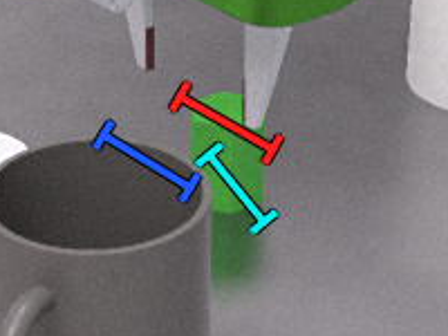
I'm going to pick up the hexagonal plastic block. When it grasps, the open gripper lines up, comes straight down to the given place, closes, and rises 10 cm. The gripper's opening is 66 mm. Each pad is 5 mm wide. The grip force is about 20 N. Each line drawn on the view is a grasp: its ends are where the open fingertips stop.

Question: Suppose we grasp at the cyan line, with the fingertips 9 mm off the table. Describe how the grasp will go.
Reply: It's held firmly, and lifts cleanly.
